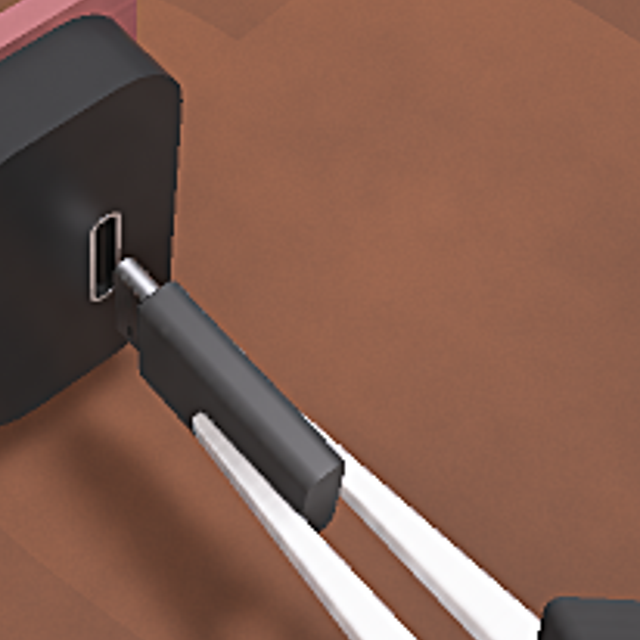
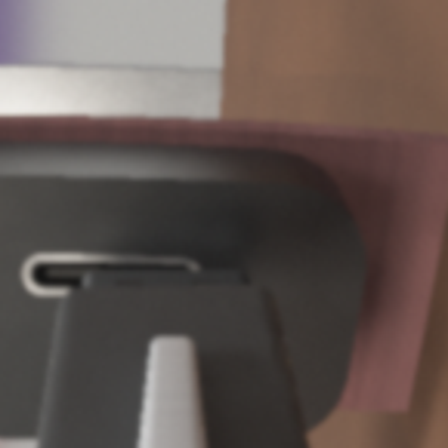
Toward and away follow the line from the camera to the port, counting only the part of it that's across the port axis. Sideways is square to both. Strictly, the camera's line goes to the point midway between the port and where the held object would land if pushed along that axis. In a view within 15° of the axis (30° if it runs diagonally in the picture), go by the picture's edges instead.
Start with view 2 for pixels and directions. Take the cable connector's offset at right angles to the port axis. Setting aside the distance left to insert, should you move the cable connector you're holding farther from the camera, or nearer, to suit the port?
Farther

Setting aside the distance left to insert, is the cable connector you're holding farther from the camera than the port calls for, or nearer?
Nearer

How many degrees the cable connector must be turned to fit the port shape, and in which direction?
3° clockwise

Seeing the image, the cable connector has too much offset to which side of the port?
The right

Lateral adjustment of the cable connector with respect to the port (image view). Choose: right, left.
Left
